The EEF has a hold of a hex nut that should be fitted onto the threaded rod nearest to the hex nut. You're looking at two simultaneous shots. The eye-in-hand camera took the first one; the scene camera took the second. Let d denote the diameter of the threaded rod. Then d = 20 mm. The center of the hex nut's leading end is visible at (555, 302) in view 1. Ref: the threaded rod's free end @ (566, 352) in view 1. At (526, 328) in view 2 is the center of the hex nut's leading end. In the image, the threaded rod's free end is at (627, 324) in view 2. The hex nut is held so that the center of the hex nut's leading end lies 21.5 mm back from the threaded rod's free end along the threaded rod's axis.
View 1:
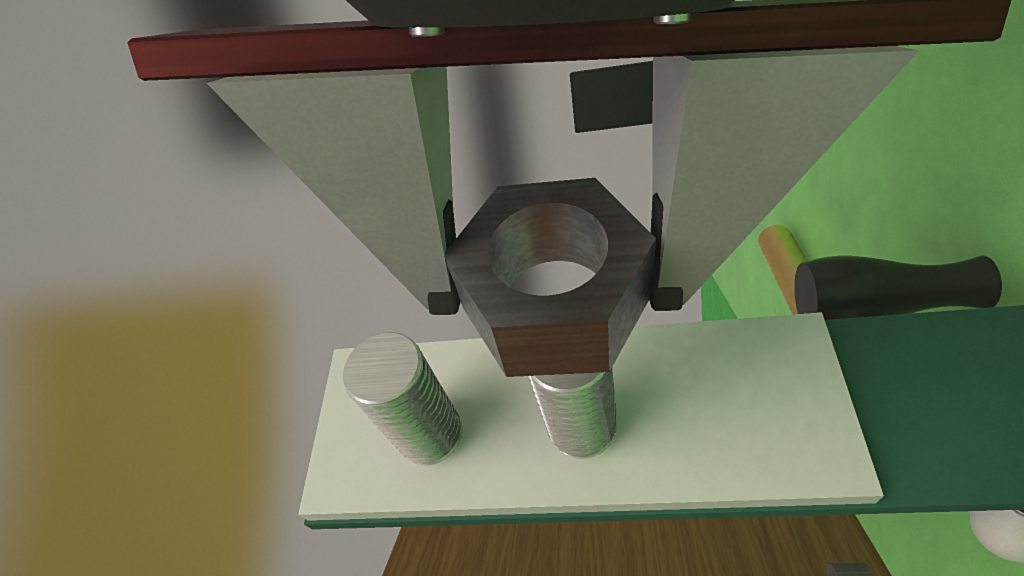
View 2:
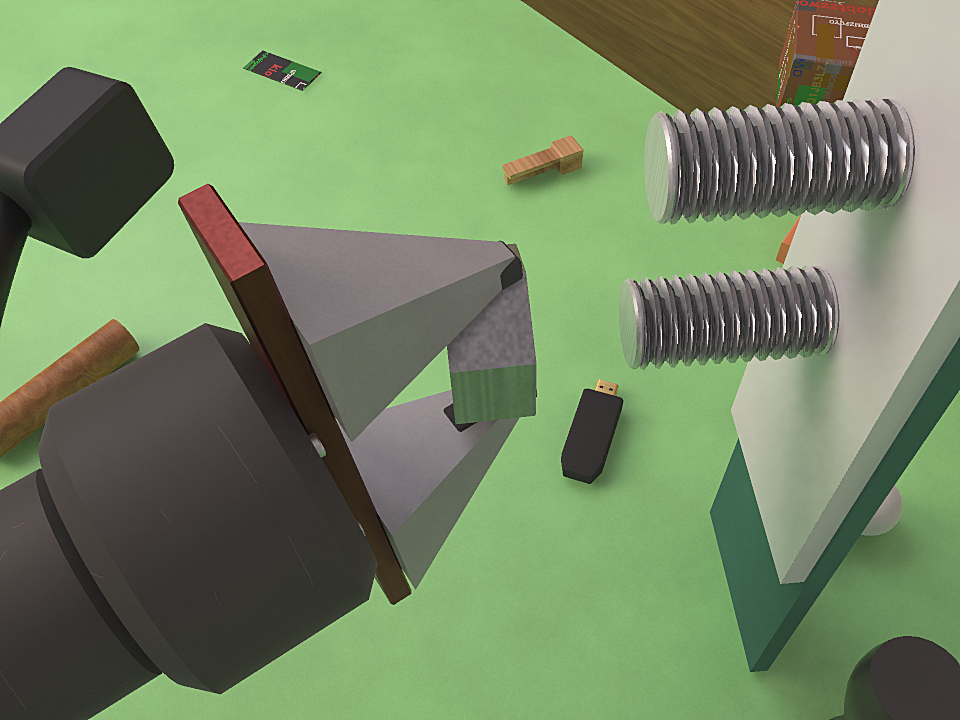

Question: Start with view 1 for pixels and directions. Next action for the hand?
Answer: Move the hex nut 1 mm further from the camera. Then push it straight on.
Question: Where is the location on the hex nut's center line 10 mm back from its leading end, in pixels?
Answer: (550, 271)
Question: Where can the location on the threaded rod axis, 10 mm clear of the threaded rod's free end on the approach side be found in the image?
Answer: (561, 329)
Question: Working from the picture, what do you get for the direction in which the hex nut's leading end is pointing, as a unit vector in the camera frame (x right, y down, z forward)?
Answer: [0.14, 0.59, 0.79]
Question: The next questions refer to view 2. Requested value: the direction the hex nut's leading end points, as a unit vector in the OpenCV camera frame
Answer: [0.99, -0.11, 0.03]
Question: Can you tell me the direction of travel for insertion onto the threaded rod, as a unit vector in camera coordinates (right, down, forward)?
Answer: [1.00, -0.07, 0.04]
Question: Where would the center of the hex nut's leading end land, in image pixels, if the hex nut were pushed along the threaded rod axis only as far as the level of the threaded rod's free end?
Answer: (626, 321)
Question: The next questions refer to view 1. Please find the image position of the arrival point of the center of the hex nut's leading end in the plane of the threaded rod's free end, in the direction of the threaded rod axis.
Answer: (566, 355)
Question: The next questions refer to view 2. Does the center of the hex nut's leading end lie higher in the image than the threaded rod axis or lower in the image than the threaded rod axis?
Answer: higher
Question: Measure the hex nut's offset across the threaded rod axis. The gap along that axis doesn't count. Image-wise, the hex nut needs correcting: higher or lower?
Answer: Lower
